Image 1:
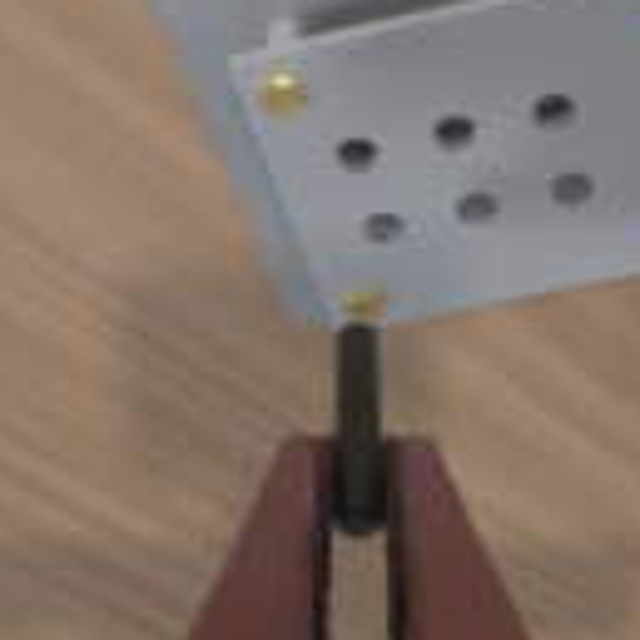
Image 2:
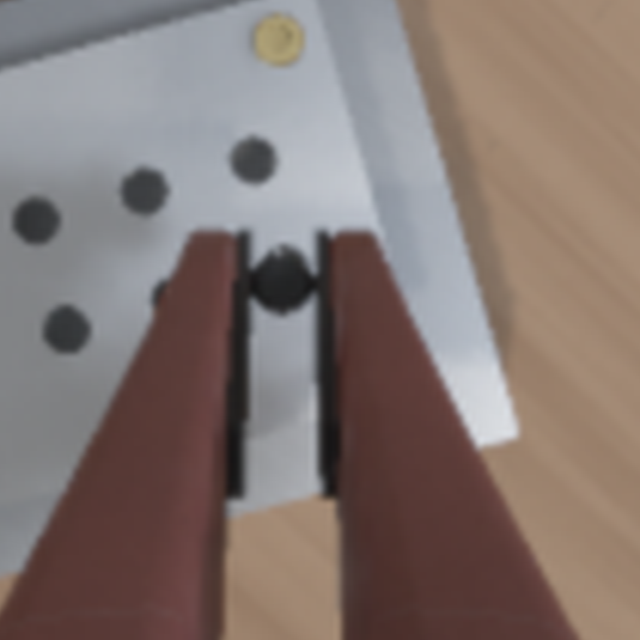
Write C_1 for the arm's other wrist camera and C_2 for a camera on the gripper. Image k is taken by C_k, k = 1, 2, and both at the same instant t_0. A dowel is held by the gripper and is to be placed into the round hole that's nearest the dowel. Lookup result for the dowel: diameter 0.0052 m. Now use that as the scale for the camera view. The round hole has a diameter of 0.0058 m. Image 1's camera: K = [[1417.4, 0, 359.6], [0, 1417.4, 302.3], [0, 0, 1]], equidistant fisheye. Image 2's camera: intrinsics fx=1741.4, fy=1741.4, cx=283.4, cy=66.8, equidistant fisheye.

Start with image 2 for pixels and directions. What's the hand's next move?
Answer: It's lined up and straight, so slide it straight in.
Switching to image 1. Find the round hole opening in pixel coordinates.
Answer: (357,155)
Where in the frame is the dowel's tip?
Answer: (358,334)
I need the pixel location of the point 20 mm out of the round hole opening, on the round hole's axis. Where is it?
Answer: (357,257)
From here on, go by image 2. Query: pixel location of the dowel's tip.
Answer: (283,276)
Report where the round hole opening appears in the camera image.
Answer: (284,269)
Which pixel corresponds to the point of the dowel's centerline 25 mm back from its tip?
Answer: (282,283)
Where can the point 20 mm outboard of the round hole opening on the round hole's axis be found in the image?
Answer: (284,273)
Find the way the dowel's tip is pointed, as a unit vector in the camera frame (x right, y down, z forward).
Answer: [0.01, 0.10, 1.00]
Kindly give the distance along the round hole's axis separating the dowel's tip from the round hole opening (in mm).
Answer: 33 mm
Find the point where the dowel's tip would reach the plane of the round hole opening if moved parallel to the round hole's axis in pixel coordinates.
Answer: (283,270)
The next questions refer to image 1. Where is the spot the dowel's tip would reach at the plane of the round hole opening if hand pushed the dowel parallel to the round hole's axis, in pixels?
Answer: (358,154)
